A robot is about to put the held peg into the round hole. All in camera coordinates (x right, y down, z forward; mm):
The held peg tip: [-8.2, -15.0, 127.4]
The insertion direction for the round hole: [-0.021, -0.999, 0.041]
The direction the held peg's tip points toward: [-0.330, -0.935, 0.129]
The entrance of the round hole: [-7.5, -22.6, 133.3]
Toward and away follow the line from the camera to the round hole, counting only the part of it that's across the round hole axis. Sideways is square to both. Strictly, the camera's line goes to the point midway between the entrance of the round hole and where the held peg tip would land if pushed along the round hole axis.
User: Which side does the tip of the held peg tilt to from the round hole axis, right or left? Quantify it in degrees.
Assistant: Left, 18 degrees
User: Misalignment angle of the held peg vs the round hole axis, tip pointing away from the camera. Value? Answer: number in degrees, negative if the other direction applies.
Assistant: 6
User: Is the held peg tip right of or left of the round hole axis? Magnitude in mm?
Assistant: Left, 1.1 mm
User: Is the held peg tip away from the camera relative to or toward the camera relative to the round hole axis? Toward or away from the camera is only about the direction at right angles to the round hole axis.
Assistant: Toward
